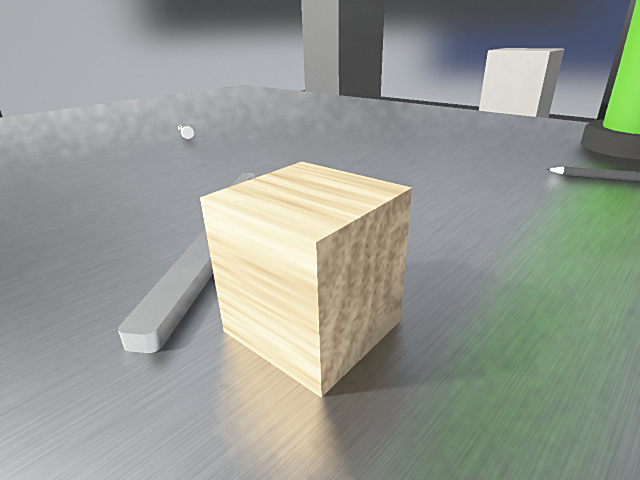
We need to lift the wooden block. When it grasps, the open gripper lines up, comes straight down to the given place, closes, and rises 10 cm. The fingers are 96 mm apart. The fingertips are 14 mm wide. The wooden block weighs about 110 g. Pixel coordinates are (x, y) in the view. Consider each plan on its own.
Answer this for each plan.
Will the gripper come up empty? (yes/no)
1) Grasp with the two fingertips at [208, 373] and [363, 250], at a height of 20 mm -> no
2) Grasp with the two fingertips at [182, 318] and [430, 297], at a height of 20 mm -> yes
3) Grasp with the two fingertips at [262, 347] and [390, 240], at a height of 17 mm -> no
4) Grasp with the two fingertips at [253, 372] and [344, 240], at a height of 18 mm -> no
